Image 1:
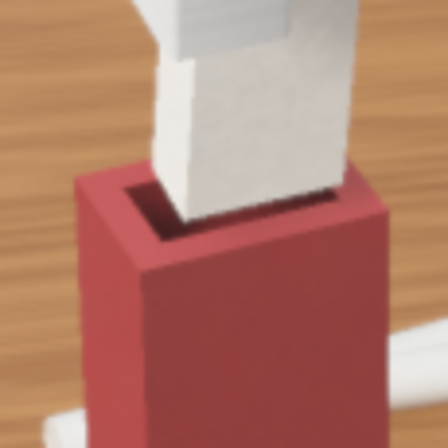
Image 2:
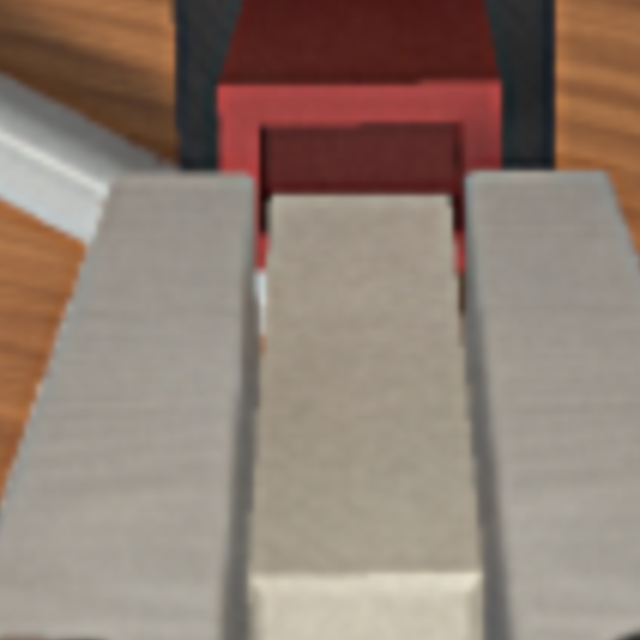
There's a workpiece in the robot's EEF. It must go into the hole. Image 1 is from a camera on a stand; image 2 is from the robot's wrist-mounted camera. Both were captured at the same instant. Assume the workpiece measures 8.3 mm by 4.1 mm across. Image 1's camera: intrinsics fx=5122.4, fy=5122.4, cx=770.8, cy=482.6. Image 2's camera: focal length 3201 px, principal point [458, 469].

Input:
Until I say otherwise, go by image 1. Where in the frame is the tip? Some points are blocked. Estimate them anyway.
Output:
[247, 183]

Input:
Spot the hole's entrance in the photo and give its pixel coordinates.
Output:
[231, 193]

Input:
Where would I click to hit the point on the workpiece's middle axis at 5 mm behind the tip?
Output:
[253, 106]

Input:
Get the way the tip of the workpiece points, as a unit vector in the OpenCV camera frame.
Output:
[-0.13, 0.70, 0.70]

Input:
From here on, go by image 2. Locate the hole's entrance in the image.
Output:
[360, 178]

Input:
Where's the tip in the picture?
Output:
[360, 231]

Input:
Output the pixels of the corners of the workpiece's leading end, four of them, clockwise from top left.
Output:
[281, 201], [439, 200], [439, 261], [283, 263]

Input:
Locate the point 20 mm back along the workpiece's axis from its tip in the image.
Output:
[363, 409]

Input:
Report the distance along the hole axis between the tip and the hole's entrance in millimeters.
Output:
2.0 mm

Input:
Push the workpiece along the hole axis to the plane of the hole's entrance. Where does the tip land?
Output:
[361, 222]

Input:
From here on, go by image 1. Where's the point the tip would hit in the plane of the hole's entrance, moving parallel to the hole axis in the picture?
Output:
[248, 215]

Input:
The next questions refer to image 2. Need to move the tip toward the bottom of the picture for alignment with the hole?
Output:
no

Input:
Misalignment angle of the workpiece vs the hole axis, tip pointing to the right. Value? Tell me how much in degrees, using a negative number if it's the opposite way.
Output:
-1

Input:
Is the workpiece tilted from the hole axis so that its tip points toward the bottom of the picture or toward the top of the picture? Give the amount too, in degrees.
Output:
9 degrees up

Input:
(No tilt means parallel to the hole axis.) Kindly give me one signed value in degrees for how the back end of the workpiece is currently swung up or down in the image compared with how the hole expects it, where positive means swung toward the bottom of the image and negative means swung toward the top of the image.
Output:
+9°
